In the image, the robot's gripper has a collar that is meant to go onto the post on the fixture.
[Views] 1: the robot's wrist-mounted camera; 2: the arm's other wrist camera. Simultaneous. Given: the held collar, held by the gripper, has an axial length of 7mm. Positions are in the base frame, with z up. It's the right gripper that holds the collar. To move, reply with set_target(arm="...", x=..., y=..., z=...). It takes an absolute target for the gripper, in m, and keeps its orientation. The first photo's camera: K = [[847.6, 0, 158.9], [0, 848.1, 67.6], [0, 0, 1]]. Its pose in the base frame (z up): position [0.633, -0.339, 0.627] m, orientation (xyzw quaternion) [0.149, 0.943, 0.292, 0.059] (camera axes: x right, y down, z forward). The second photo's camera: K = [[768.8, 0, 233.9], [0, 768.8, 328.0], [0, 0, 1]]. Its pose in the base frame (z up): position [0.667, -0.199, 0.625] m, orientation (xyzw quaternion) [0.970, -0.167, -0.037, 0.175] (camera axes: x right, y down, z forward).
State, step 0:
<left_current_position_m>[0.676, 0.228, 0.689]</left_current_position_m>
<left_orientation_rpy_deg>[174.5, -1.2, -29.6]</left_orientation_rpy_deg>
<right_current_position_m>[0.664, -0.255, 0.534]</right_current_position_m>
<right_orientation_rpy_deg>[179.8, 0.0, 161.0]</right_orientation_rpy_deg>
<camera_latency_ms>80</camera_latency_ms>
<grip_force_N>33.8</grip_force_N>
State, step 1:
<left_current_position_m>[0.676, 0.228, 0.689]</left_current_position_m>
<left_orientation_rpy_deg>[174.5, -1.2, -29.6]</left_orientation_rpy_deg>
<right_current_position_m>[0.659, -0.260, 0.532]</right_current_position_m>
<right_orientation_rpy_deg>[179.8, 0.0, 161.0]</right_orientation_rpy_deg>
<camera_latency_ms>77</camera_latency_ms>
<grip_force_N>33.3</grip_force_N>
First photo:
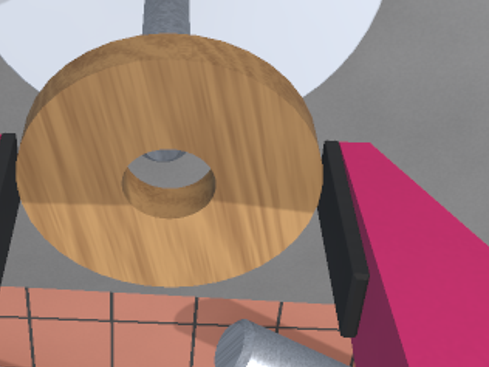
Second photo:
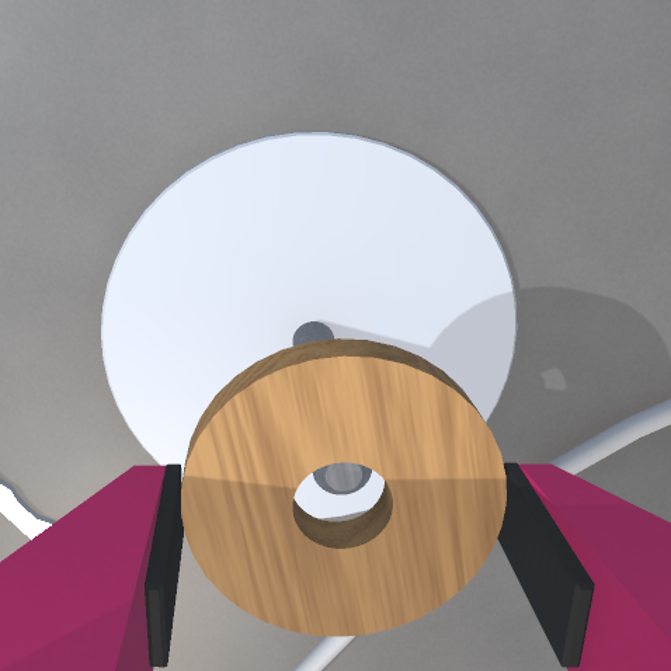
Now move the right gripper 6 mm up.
set_target(arm="right", x=0.659, y=-0.260, z=0.538)
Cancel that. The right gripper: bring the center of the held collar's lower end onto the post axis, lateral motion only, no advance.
set_target(arm="right", x=0.660, y=-0.260, z=0.532)
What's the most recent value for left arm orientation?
[174.5, -1.2, -29.6]
